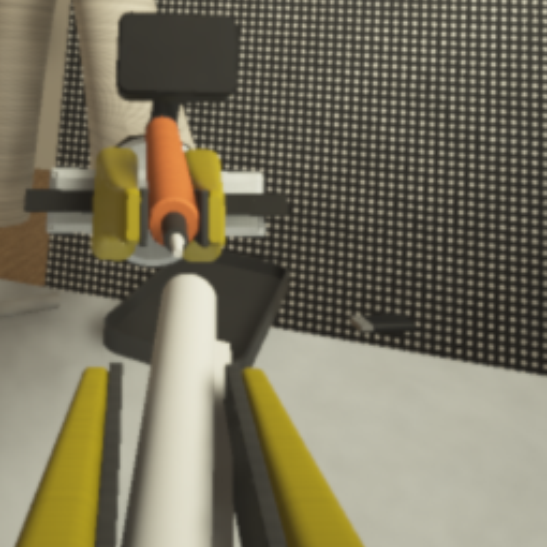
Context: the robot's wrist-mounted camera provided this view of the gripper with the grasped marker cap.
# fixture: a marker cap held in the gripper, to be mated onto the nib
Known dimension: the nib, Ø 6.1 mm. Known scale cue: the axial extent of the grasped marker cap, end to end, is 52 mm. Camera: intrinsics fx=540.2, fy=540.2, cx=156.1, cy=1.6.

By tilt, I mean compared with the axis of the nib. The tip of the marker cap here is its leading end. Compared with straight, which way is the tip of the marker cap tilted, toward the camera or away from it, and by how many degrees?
Toward the camera, 2°
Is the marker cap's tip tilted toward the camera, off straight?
Yes.
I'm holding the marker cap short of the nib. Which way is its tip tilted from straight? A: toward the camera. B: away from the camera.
A
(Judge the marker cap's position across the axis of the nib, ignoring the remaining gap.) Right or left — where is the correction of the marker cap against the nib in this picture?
Left
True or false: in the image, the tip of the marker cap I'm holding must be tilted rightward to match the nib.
False
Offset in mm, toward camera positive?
-2.6 mm
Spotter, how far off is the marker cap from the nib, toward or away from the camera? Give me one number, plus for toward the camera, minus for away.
-2.6 mm
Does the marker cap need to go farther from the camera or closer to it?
Closer to the camera, by 2.6 mm.
